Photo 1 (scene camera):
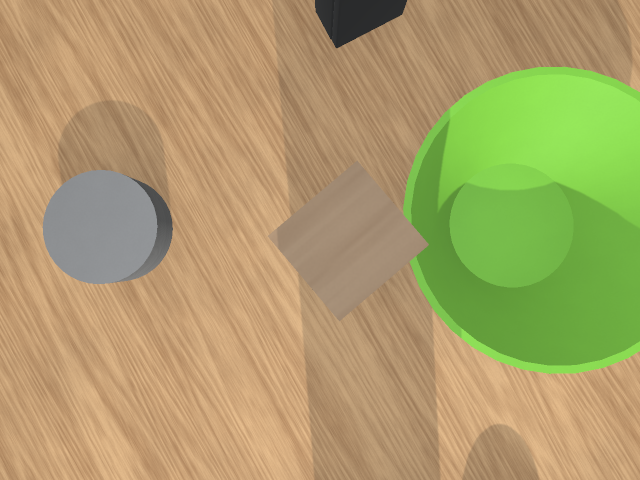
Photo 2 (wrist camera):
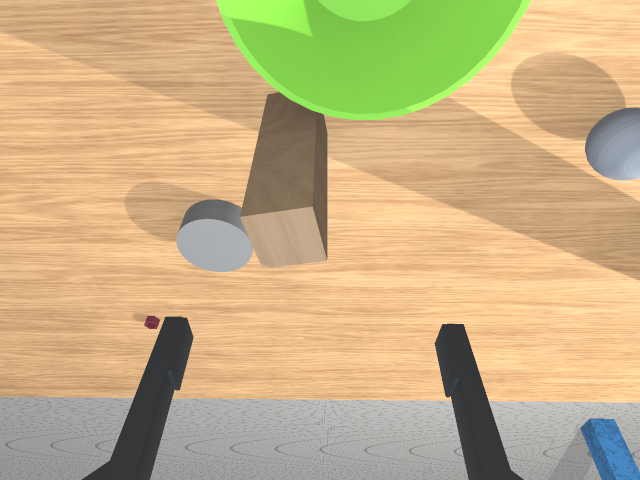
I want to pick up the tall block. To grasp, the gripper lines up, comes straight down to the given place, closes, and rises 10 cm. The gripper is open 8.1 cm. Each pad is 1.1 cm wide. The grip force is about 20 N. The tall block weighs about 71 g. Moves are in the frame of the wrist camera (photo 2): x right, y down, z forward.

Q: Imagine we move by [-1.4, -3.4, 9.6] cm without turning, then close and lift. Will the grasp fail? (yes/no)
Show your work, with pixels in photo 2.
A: Open fingertips: [219, 230] and [365, 234]
Their height above the table: 7.7 cm
Way in: clear.
Between the pads: nothing. They close 0.5 cm to the side of it.
Answer: yes
